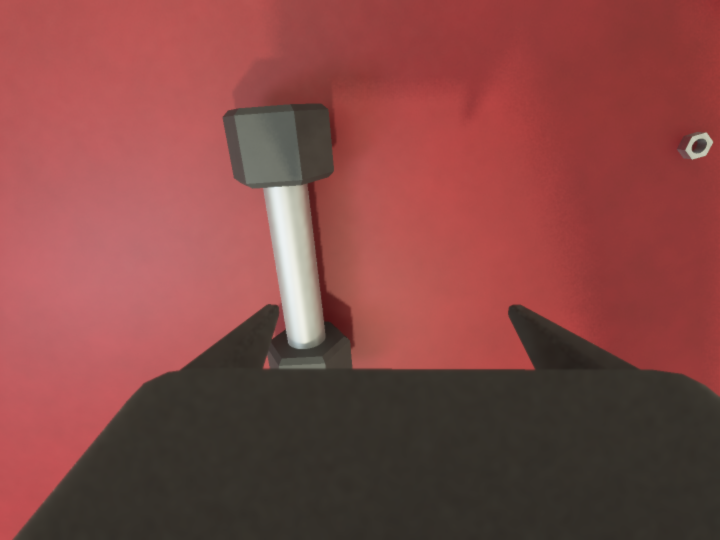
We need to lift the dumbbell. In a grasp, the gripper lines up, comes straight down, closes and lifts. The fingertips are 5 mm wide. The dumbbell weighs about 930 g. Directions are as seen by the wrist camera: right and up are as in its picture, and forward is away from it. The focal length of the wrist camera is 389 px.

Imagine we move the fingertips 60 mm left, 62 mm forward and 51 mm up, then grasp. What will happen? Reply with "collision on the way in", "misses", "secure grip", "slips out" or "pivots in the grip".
misses

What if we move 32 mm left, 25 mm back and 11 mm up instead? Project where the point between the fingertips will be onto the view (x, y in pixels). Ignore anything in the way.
[288, 282]
